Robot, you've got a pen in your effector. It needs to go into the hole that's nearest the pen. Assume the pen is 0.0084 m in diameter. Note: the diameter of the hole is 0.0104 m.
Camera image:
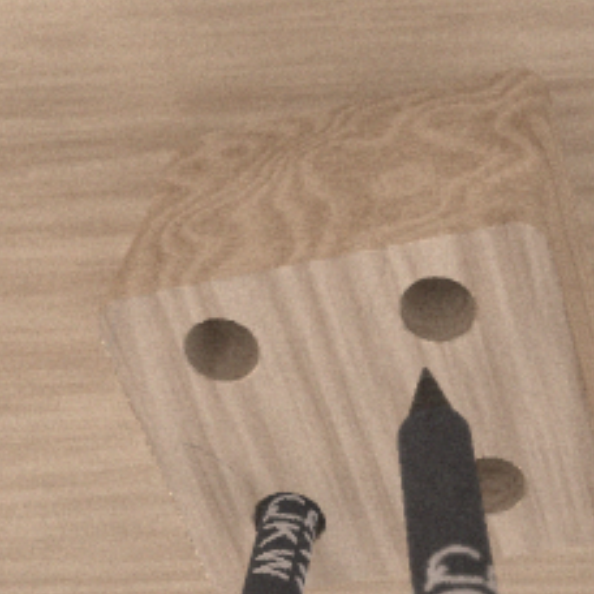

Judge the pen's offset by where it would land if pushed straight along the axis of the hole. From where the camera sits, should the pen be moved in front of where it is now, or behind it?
behind

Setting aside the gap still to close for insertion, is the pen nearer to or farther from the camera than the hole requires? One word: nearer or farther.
nearer

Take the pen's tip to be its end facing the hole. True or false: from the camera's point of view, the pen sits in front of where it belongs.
True

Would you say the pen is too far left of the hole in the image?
Yes

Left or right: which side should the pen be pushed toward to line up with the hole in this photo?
right

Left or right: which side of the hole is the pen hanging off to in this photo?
left

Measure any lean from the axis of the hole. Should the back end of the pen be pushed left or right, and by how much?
Left, 8°

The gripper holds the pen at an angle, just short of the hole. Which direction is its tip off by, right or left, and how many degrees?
Left, 8 degrees

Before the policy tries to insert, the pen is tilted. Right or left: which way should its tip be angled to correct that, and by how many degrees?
Right, 8 degrees
